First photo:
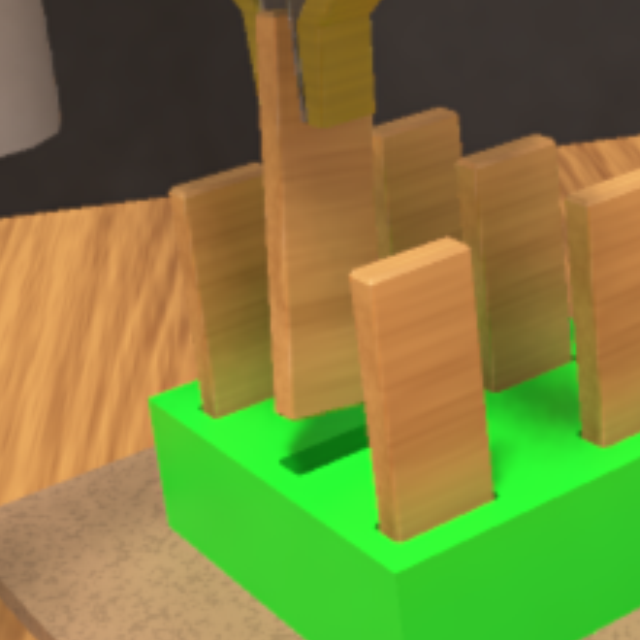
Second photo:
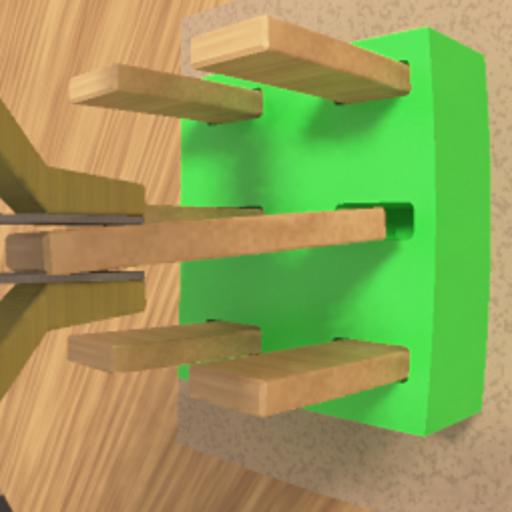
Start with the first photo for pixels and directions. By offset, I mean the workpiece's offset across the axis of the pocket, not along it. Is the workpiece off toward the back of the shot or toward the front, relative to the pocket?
Toward the back

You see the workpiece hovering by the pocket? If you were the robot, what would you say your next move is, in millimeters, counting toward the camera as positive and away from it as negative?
+1 mm

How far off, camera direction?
1 mm too far from the camera.

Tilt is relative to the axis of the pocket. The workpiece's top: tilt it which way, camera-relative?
Toward the camera.

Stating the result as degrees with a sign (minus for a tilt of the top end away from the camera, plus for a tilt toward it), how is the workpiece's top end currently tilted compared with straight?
-8°

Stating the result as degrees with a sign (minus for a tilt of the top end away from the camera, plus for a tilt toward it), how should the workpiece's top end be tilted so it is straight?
+8°

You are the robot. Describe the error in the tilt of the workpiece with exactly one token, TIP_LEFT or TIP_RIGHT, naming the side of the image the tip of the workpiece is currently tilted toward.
TIP_LEFT

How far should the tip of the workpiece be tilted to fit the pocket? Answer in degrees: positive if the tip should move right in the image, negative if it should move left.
+5°
